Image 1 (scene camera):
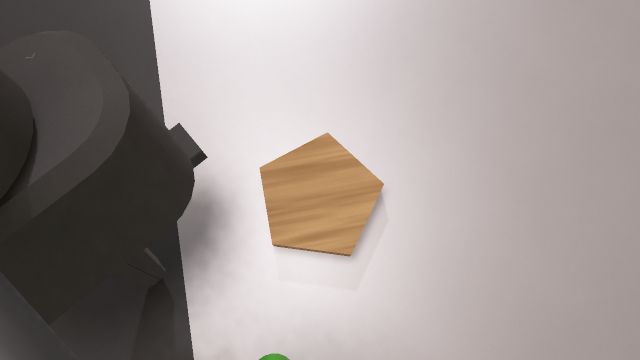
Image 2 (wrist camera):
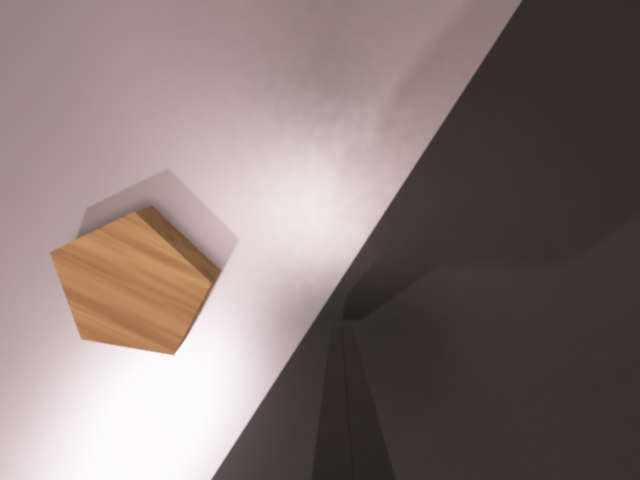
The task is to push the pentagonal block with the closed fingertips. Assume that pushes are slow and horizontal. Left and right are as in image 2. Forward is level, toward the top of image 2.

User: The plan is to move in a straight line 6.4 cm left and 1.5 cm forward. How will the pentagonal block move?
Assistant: It slides along with almost no turn.

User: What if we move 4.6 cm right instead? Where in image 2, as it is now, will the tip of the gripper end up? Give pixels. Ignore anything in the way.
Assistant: (453, 333)

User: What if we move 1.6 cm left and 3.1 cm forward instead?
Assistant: (300, 261)
